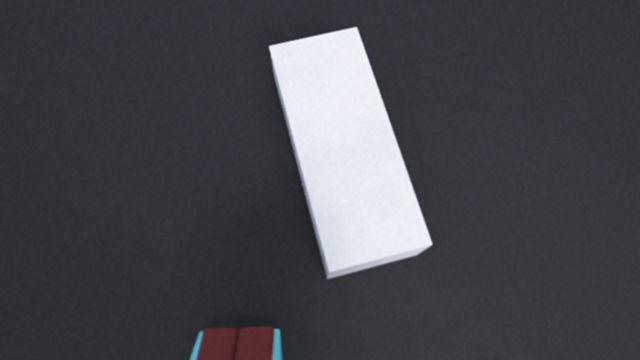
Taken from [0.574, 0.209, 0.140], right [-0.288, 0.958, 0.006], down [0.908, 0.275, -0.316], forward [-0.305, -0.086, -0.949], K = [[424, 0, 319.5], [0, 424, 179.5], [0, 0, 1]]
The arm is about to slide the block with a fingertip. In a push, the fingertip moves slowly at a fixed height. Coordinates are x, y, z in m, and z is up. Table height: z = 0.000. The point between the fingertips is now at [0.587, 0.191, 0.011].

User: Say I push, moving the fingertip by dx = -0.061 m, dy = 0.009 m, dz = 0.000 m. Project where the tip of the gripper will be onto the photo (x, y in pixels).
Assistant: [334, 161]

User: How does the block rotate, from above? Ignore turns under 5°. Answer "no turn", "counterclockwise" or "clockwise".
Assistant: counterclockwise

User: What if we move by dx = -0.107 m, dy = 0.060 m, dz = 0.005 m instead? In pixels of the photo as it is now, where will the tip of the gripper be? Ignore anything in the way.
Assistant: [518, 75]

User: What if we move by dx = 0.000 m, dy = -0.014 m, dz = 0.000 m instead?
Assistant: [194, 331]
